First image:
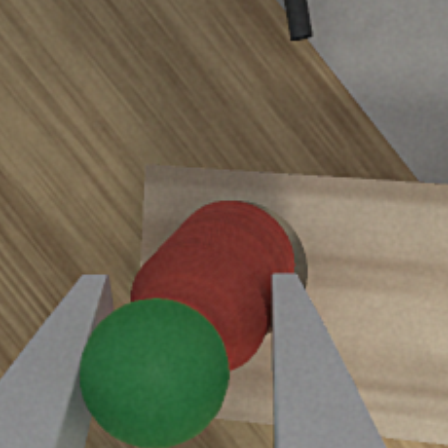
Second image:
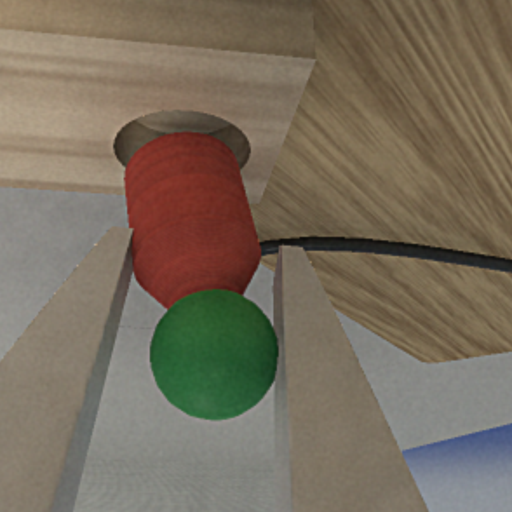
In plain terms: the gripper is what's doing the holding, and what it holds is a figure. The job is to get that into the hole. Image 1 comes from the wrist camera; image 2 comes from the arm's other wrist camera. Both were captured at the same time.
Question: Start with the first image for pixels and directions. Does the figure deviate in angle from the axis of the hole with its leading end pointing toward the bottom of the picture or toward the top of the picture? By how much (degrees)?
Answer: up, 16°
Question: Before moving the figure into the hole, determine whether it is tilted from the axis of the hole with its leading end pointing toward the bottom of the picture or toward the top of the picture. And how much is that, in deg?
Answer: up, 16°
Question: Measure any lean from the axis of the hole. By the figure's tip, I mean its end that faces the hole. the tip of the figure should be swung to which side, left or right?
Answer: left
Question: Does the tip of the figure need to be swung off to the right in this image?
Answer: No.
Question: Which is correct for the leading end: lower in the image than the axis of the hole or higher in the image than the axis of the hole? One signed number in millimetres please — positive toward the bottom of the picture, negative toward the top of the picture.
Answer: -2.8
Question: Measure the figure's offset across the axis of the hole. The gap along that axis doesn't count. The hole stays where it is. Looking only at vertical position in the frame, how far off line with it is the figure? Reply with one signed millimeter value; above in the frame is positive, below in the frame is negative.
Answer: +2.8 mm
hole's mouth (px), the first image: x=236, y=271
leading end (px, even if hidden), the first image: x=234, y=257
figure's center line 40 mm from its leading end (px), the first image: x=150, y=378
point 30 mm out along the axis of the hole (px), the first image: x=210, y=299
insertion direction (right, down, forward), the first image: [0.15, -0.16, 0.98]
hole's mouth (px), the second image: x=182, y=151
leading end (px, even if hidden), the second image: x=181, y=175
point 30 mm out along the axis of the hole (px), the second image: x=178, y=307
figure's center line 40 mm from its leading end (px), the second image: x=216, y=362
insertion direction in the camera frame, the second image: [0.00, -0.91, 0.41]
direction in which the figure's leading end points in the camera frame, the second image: [-0.17, -0.75, 0.63]
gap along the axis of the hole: 3.3 mm
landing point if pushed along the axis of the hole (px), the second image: x=182, y=160
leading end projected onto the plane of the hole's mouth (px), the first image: x=237, y=255
